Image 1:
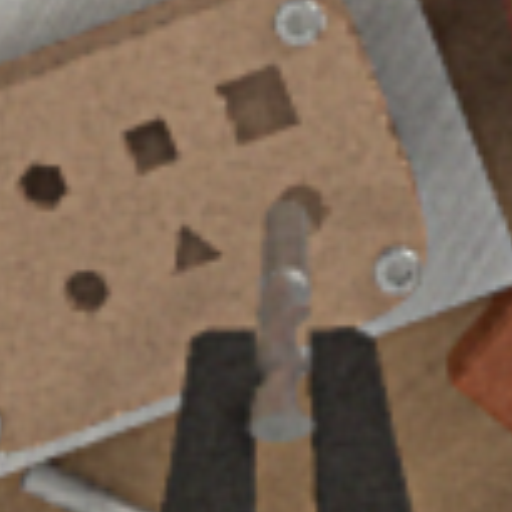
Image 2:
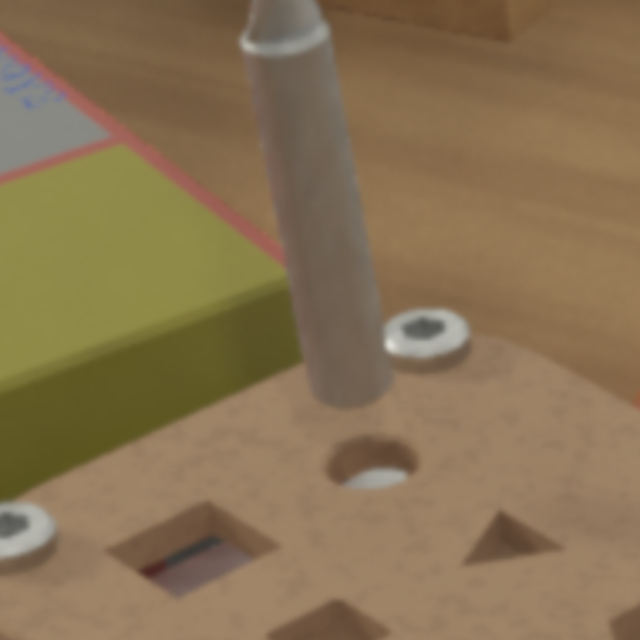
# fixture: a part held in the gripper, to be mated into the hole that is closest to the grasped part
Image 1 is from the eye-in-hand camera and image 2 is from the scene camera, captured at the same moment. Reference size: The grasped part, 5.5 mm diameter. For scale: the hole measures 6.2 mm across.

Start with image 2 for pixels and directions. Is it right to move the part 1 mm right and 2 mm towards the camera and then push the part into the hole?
Not yet. That move goes the wrong way. Swing the part's rear end 2.6° right, pivoting on its leading end. Move the part 1 mm right and 2 mm away from the camera. Then push it straight in.
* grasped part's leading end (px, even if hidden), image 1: (286, 220)
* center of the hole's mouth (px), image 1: (300, 210)
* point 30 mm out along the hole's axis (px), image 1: (300, 302)
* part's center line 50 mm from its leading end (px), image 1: (282, 380)
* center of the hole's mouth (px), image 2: (372, 460)
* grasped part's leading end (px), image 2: (353, 391)
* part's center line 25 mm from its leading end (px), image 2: (289, 56)
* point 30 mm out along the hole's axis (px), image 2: (318, 62)
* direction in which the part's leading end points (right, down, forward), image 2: [0.04, 0.83, 0.56]
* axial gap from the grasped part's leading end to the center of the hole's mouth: 7 mm
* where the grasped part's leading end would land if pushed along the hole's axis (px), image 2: (364, 476)
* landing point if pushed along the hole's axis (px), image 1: (286, 202)
